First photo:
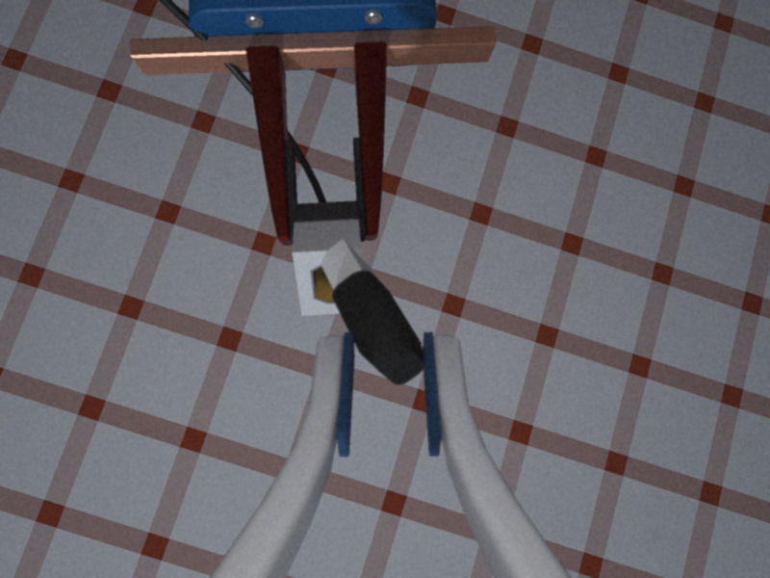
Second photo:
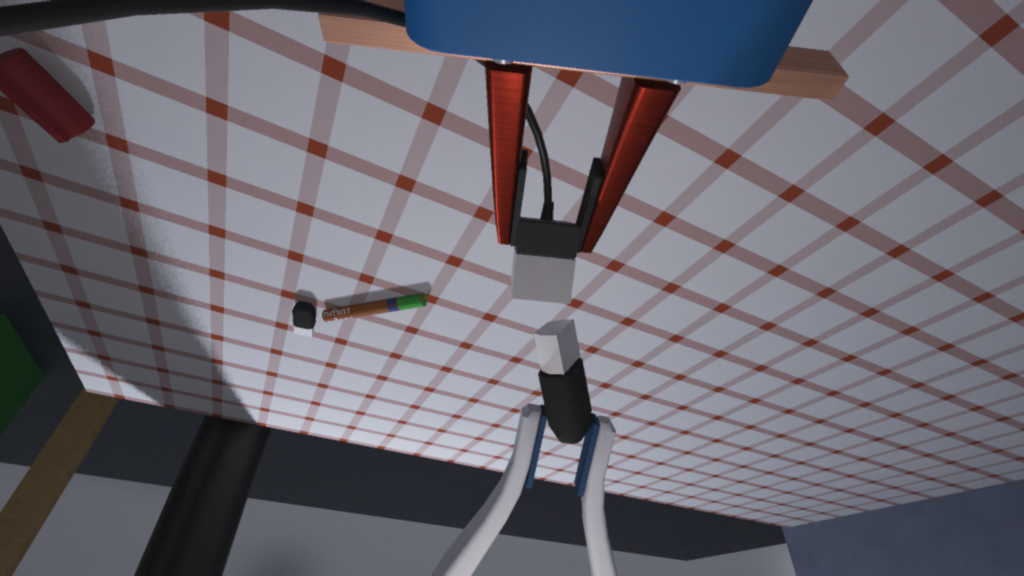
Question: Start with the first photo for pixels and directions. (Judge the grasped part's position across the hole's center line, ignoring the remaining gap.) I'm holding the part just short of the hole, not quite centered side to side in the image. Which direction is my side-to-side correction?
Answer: Leftward.

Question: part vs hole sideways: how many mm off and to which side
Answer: 3.8 mm, right

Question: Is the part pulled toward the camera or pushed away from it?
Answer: pulled

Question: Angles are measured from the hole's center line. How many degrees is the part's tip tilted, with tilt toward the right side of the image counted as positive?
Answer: -18°

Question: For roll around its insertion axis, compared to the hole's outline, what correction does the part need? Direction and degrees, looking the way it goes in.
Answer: Clockwise 31°
